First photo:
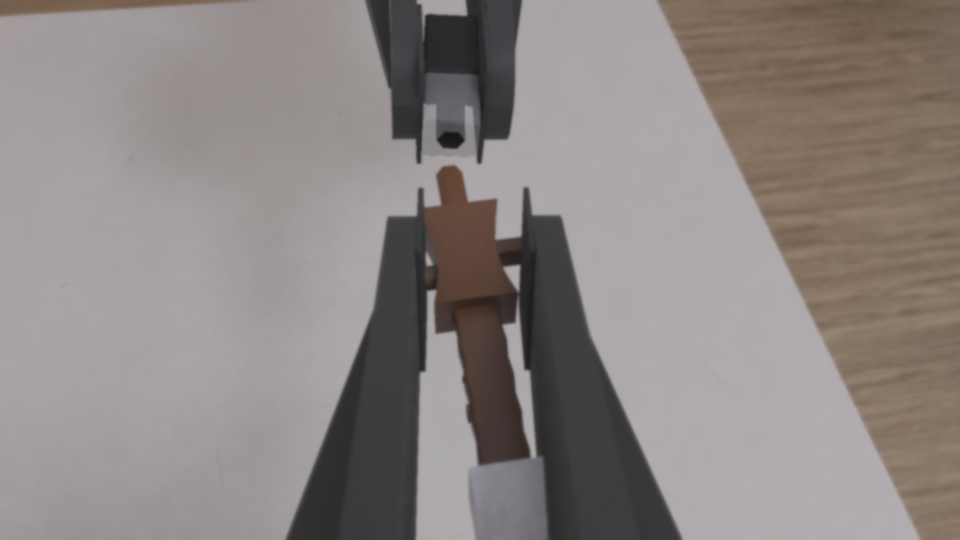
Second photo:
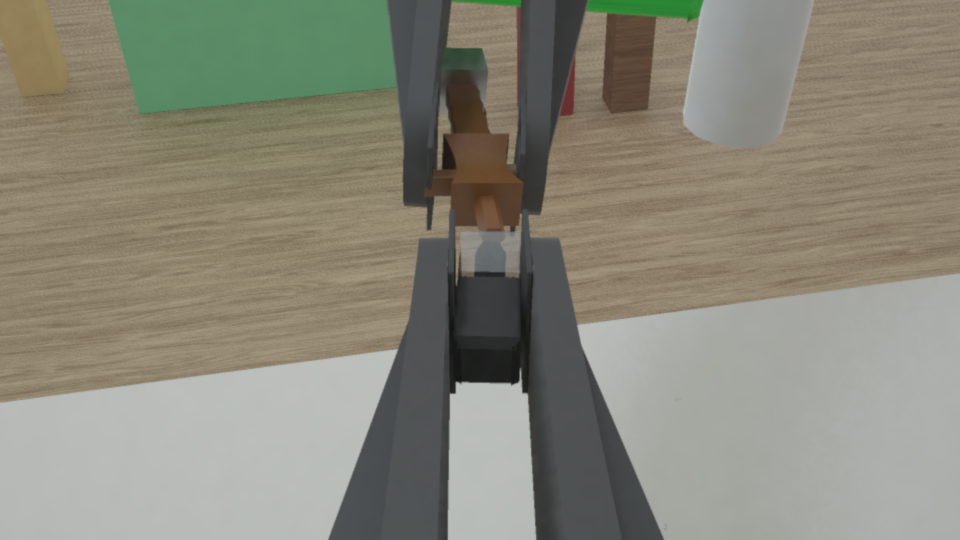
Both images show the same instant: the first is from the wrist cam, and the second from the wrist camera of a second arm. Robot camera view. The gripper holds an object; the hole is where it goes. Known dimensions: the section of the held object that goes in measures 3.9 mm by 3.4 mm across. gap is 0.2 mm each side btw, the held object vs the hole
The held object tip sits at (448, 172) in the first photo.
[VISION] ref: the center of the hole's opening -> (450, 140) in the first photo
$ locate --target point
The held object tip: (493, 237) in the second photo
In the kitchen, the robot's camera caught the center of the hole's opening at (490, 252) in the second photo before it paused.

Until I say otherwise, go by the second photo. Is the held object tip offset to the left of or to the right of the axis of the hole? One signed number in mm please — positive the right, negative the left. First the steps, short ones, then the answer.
Leading end at (493, 237), hole at (490, 252)
Gap along the axis ≈ 5.3 mm
Pushed straight in, it lands at (492, 258)
Its miss has a component of 1.9 px to the right
Scale that way ≈ 6.97 px/mm
Offset = 1.9 / 6.97 = 0.3 mm
Final answer: +0.3
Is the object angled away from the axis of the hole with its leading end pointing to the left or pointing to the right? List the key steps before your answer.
Leading end at (493, 237)
50 mm back along its center line: (460, 86)
If it were straight, that would be at (498, 86)
The difference has a component of 37.9 px to the left
At about 5.27 px/mm, that's 37.9 / 5.27 = 7.2 mm
Its back end leans asin(7.2 / 50) = 8° that way, so its leading end points to the right
Final answer: Right
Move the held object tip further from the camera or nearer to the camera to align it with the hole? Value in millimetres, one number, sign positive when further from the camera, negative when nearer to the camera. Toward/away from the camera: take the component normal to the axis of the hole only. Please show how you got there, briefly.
The second photo: leading end at (493, 237), hole at (490, 252)
The first photo: leading end at (448, 172), hole at (450, 140)
Let g be the gap along the axis, d the offset away from the second photo's camera, and s the offset to the right in the second photo
s ≈ 0.3 mm
In the second photo it looks 2.2 mm out along the axis: 0.59 g - 0.81 d = 2.2
In the first photo it looks 4.7 mm out along the axis: 0.75 g + 0.66 d - 0.02 s = 4.7
Solving: g = 5.3 mm, d = 1.1 mm
Final answer: -1.1
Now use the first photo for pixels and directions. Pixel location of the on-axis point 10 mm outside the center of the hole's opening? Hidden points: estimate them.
(451, 193)
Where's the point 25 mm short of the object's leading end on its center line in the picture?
(476, 317)
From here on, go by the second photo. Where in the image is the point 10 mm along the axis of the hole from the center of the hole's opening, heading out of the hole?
(492, 213)
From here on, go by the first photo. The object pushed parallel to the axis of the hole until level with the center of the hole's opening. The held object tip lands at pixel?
(448, 145)
